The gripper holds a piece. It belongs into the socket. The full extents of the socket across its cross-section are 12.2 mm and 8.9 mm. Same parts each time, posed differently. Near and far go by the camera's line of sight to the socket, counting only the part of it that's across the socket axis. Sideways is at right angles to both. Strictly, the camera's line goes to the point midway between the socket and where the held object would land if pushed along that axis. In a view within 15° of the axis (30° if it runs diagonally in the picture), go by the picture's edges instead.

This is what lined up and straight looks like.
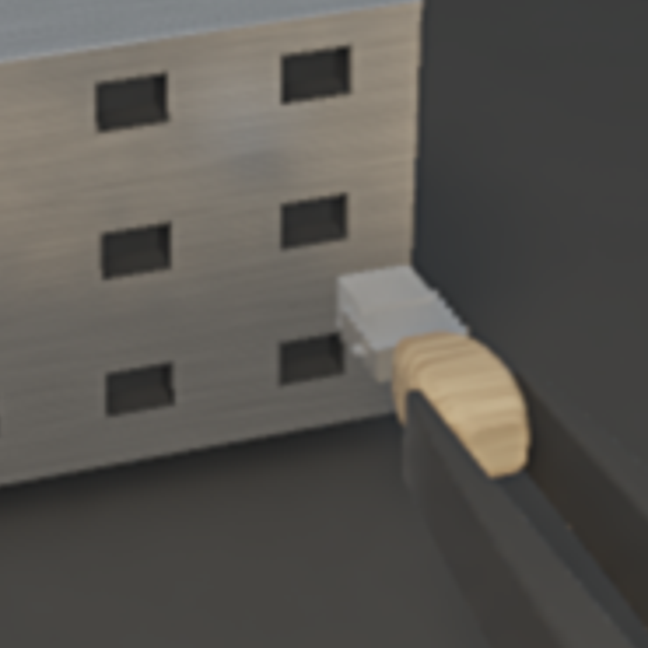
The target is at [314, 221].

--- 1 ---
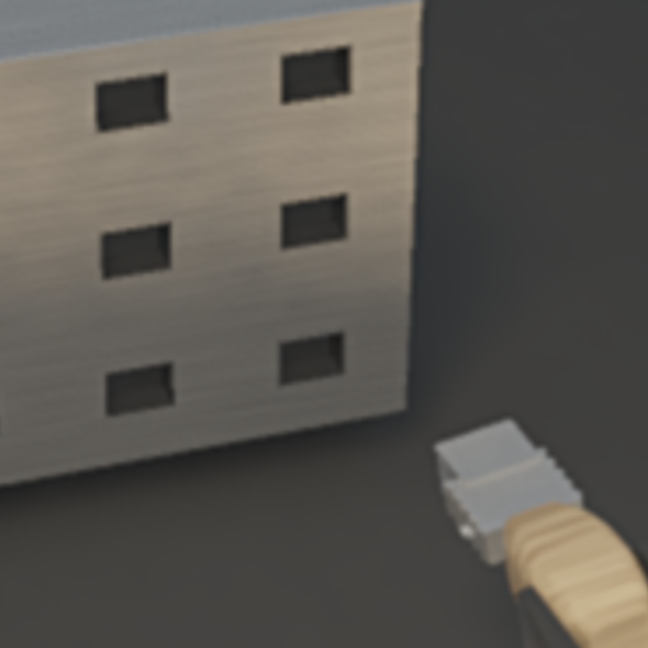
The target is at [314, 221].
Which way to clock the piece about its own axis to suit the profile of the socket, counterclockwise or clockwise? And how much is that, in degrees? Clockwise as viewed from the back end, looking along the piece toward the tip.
10° clockwise

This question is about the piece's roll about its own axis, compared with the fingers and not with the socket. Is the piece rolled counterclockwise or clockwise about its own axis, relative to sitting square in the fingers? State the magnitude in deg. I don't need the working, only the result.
0°

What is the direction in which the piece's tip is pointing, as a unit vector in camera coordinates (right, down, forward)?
[-0.29, -0.52, 0.80]

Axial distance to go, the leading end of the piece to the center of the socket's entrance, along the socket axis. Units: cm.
6.80 cm

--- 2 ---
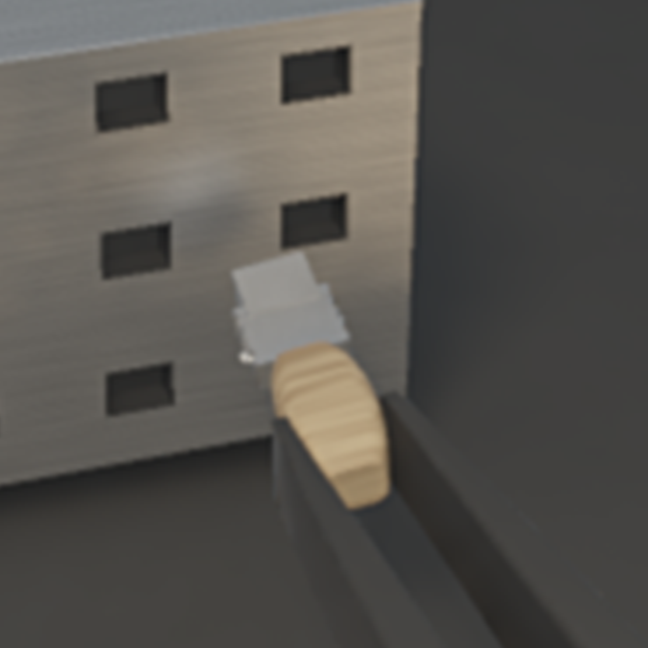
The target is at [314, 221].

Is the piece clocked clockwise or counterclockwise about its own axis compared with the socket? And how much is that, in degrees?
11° counterclockwise

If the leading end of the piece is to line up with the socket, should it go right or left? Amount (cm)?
1.15 cm right

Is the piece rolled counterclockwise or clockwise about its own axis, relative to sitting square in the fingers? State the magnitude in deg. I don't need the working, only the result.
8° counterclockwise

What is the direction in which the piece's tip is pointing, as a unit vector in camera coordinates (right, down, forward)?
[-0.23, -0.69, 0.69]

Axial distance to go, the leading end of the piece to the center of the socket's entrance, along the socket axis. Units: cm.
1.21 cm

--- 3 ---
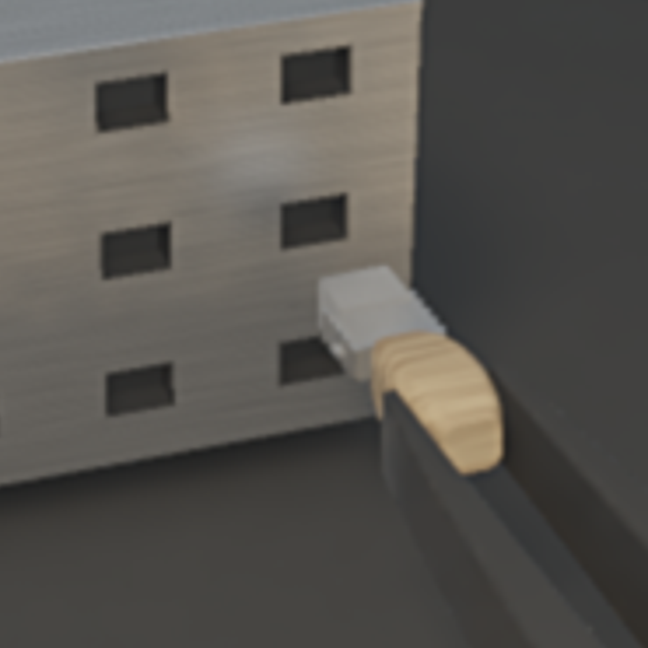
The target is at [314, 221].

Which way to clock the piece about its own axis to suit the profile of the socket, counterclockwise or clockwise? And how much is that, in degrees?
1° clockwise

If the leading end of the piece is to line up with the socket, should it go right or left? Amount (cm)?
0.25 cm right

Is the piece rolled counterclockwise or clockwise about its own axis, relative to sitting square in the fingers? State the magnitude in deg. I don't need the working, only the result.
1° clockwise

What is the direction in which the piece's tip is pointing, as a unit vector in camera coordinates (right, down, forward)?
[-0.29, -0.52, 0.80]

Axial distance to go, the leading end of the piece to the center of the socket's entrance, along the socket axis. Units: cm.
1.77 cm
